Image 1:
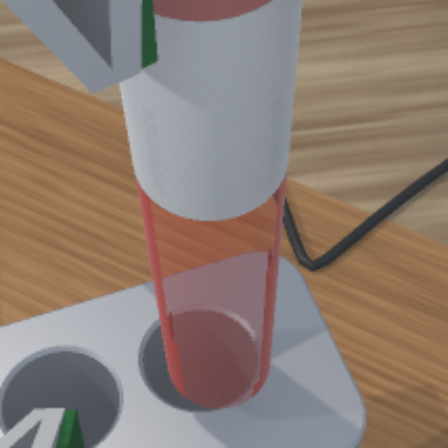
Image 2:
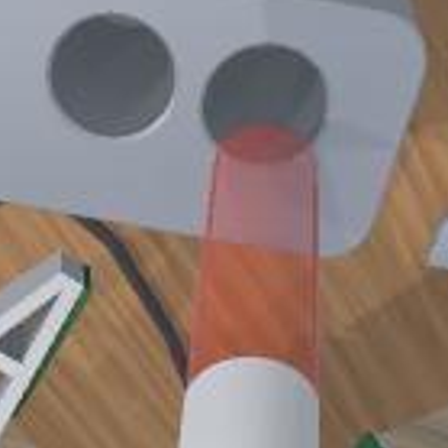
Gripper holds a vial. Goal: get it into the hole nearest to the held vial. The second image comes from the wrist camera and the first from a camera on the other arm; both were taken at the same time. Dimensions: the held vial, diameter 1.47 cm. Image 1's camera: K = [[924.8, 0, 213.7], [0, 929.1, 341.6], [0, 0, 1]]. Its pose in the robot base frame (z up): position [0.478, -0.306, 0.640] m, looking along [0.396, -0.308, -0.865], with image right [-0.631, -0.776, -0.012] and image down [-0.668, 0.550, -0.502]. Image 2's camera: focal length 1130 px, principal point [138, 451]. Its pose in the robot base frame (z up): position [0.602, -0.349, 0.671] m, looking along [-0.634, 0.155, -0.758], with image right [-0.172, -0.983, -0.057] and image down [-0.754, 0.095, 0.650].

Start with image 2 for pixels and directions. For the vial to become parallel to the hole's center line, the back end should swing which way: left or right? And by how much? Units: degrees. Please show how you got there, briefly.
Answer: Tip at [265, 167]
50 mm back along its center line: [251, 411]
If it were straight, that would be at [278, 384]
The difference has a component of 29.4 px left
At about 9.29 px/mm, that's 29.4 / 9.29 = 3.2 mm
Its back end leans asin(3.2 / 50) = 4° that way, so its tip points right
Final answer: right, 4°
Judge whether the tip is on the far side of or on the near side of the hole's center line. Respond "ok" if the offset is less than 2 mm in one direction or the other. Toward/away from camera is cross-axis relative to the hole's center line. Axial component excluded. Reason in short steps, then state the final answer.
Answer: Image 2: tip at [265, 167], hole at [265, 109]
Image 1: tip at [219, 362], hole at [200, 356]
Let g be the gap along the axis, d the offset away from image 2's camera, and s the offset to the right in image 2
s ≈ -0.5 mm
In image 2 it looks 7.8 mm out along the axis: 0.41 g + 0.91 d = 7.8
In image 1 it looks -1.1 mm out along the axis: 0.49 g - 0.73 d + 0.48 s = -1.1
Solving: g = 6.6 mm, d = 5.6 mm
Final answer: far side
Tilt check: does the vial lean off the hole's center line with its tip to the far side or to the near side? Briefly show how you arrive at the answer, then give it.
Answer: If it were straight, the vial would be seen about 27° from end-on
It's seen about 31° from end-on
Its back end leans 31 - 27 = 4° to the far side, so its tip points to the near side
Final answer: near side
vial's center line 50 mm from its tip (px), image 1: [210, 151]
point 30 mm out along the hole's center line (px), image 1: [193, 238]
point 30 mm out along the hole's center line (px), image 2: [272, 213]
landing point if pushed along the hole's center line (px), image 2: [264, 146]
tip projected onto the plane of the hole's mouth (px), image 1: [219, 384]
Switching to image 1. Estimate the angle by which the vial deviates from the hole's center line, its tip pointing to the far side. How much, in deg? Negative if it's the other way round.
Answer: 5
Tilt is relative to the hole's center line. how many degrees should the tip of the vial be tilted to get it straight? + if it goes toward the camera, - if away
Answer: +5°
